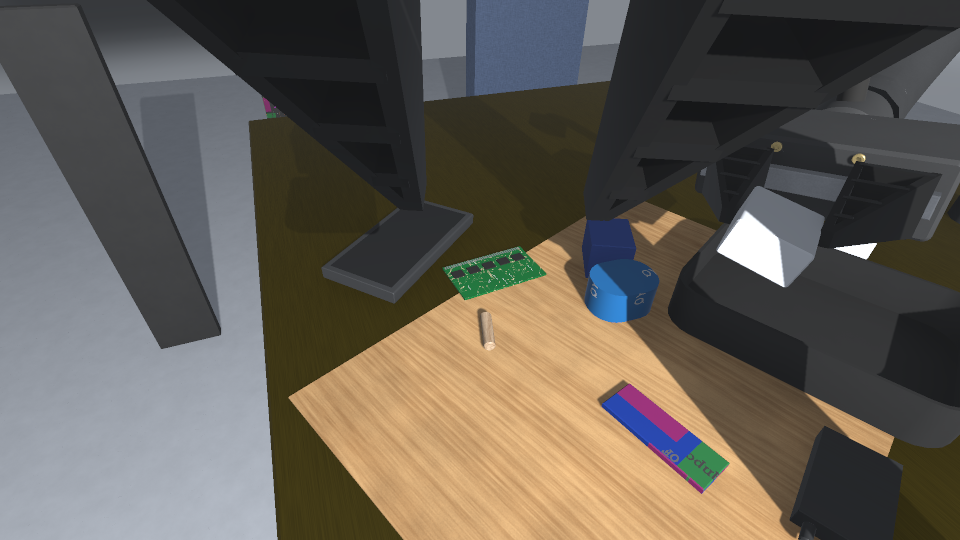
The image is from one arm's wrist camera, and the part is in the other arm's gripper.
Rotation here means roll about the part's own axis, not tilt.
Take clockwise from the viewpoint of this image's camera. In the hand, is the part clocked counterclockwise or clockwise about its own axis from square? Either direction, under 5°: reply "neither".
clockwise
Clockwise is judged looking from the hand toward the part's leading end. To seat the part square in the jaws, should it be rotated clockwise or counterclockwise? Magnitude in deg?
clockwise, 19°
